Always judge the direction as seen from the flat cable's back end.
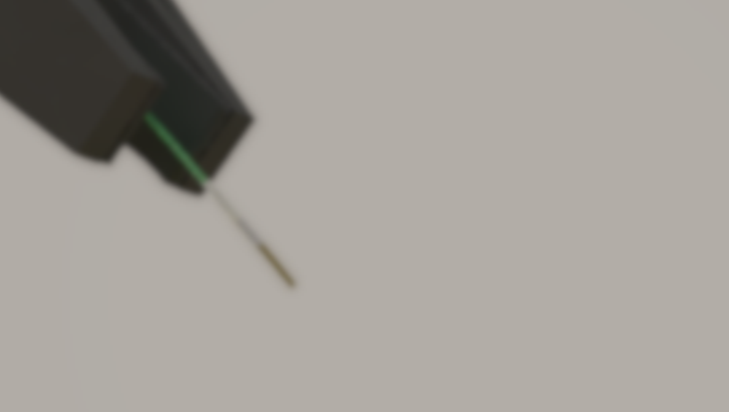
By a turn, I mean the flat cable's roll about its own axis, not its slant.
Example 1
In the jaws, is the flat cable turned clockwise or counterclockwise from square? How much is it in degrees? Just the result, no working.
counterclockwise, 21 deg
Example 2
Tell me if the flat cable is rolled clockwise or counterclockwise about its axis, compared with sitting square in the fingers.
counterclockwise
